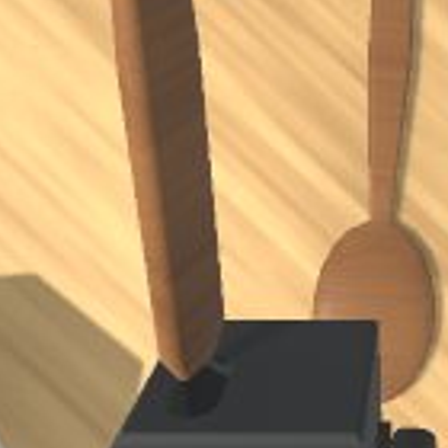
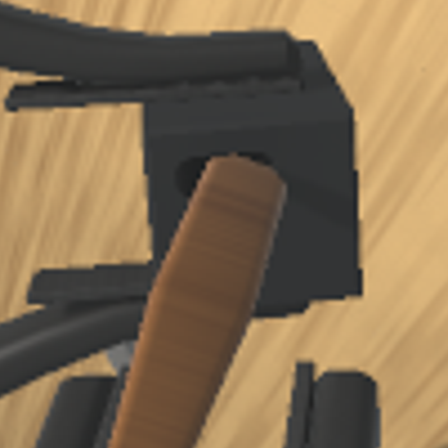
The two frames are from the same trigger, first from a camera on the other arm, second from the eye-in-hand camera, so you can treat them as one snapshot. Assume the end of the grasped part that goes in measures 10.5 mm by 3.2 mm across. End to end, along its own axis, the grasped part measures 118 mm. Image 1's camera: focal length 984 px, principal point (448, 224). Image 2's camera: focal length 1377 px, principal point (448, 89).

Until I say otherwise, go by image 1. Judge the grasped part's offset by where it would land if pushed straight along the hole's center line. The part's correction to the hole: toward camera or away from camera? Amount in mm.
Toward camera, 3.4 mm.
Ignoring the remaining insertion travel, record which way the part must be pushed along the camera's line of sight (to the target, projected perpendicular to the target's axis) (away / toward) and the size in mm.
Toward, 3.4 mm
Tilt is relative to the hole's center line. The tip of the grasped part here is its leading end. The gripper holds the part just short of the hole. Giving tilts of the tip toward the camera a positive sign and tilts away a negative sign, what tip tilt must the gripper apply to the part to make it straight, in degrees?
+13°
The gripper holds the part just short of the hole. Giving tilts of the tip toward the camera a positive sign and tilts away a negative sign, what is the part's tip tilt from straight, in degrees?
-13°
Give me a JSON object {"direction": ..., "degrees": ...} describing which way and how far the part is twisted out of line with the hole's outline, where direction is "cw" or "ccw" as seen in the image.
{"direction": "cw", "degrees": 22}
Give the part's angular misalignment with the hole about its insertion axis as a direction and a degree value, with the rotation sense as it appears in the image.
clockwise 22 deg
